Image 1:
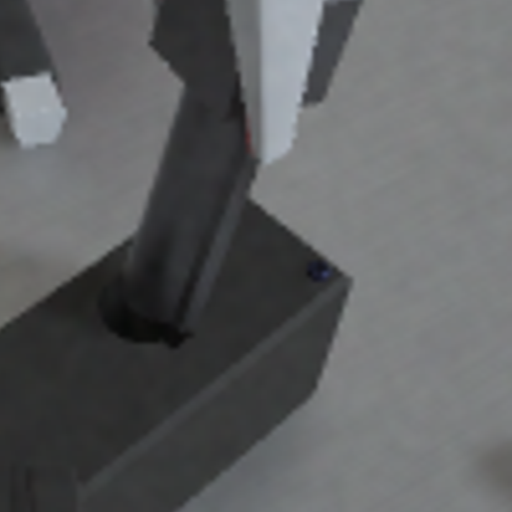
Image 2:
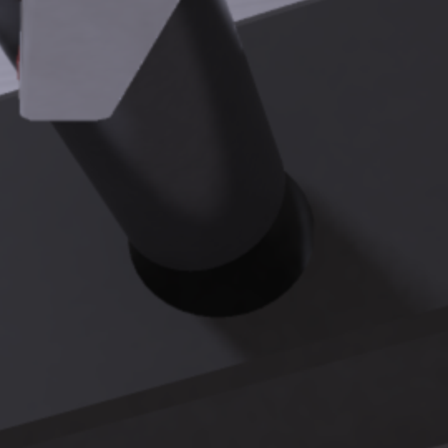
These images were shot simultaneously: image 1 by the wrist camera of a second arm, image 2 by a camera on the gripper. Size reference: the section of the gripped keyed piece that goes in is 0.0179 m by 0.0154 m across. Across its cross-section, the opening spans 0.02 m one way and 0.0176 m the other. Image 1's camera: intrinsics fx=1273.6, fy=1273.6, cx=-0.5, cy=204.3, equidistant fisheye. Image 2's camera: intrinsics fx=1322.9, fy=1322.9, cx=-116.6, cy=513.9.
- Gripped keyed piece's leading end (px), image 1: [158, 294]
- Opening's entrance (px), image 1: [143, 306]
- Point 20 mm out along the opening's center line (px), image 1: [151, 241]
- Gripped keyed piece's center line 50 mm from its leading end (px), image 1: [232, 83]
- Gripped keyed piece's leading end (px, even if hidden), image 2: [201, 194]
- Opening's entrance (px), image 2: [219, 233]
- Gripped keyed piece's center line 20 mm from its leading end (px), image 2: [150, 93]
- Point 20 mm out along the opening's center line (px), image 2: [230, 123]
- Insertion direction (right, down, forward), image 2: [0.20, 0.25, 0.95]
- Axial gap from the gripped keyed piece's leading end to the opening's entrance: 4.9 mm
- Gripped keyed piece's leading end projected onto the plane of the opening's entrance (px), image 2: [199, 218]
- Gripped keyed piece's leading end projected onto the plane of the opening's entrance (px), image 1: [155, 309]

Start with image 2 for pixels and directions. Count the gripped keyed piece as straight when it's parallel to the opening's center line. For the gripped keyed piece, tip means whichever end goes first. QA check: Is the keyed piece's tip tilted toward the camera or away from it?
The tip is tilted 4° away from the camera.

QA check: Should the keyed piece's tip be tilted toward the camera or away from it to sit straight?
The tip should be tilted 4° toward the camera.

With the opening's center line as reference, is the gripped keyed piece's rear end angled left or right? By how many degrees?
Left, 13°

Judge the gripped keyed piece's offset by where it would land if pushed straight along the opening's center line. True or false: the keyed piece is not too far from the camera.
False

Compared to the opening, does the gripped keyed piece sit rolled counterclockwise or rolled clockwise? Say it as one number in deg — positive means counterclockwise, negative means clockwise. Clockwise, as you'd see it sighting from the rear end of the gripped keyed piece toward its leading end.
-13
